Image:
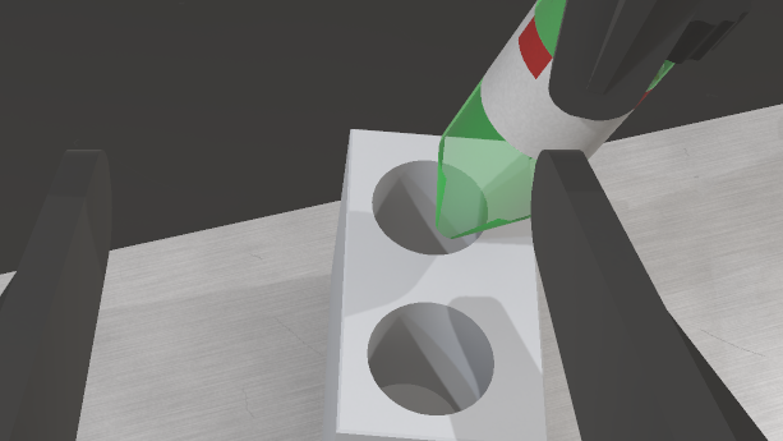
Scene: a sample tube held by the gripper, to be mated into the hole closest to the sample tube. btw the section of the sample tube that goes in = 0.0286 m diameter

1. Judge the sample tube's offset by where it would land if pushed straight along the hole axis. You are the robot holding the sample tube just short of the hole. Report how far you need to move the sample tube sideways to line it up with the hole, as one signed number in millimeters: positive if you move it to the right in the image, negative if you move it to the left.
-5.7 mm
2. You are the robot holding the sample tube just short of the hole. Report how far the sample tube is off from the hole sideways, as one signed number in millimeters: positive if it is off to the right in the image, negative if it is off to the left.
+5.7 mm
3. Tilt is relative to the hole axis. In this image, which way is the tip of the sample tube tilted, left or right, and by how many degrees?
Left, 15 degrees
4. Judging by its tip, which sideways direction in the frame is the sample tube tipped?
Left
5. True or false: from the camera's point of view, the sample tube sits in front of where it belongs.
True
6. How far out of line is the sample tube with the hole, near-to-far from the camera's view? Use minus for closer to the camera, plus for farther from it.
-7.2 mm
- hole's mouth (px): (430, 206)
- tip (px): (448, 226)
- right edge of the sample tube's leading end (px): (461, 232)
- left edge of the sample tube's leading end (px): (435, 220)
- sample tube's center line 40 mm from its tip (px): (525, 130)
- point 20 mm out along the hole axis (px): (441, 157)
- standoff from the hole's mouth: 3.7 mm
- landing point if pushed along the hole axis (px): (446, 234)
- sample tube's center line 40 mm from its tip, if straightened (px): (476, 122)
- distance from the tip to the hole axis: 9.2 mm
